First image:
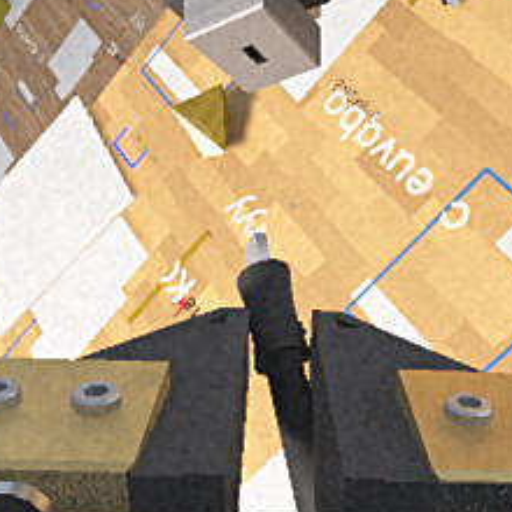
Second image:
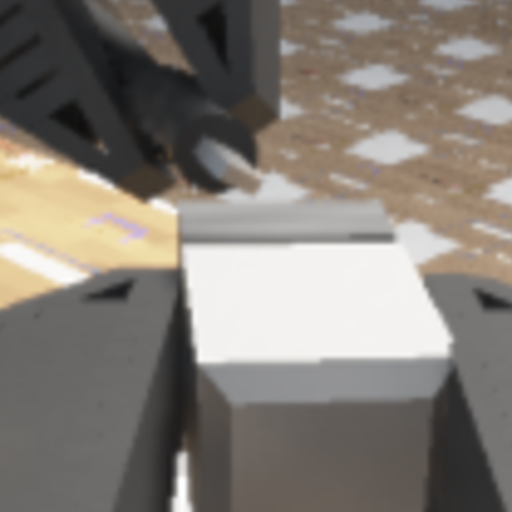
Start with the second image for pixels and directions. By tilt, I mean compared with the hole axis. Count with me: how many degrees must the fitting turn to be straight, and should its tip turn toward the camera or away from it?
10.7 degrees, toward the camera.
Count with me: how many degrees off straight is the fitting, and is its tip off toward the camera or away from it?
10.7 degrees, away from the camera.
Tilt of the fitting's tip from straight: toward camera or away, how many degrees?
Away, 10.7°
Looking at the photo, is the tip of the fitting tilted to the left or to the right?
To the right.
